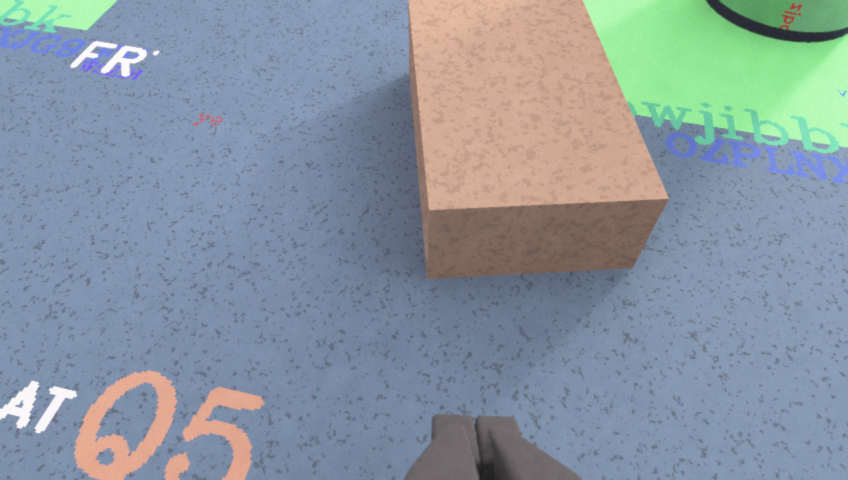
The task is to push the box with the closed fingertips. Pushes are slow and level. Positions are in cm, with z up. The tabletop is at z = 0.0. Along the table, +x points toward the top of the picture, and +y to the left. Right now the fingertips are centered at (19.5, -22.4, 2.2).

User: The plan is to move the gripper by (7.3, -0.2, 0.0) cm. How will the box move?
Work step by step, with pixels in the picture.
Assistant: The push goes from (473, 437) to (467, 177).
In the picture, it goes mostly up.
The center of mass is at (511, 122). Projected to the push's height, it's at (514, 107).
The push's line passes left of the center of mass.
Pushing up, left of the center of mass, turns it clockwise.
Answer: It slides, and turns clockwise by about 10° (seen from above).
